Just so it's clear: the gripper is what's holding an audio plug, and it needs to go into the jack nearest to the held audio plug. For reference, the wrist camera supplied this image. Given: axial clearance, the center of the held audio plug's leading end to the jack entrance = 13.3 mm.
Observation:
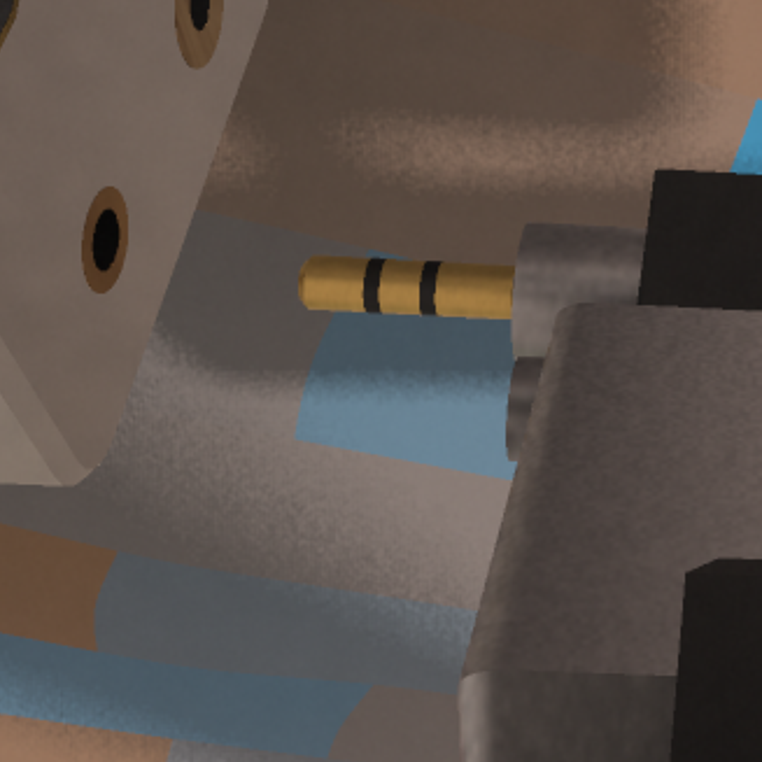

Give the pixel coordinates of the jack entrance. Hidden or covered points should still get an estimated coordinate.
(105, 240)
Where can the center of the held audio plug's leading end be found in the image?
(303, 281)
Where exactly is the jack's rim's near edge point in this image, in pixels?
(92, 238)
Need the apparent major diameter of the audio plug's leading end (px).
38 px
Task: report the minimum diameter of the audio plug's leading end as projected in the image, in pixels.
11 px
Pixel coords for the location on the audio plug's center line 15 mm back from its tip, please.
(539, 294)
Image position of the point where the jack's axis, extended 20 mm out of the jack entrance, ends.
(418, 256)
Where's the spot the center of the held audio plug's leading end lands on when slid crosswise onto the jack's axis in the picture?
(313, 251)
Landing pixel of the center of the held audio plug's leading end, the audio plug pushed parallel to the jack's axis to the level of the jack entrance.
(91, 270)
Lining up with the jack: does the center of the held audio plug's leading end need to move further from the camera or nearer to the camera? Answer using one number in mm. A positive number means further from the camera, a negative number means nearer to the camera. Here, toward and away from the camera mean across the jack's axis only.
+1.6
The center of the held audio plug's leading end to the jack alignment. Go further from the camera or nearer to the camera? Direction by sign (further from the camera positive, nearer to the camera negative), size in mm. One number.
+1.6
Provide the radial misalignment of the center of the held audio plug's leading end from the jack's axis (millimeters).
2.6 mm
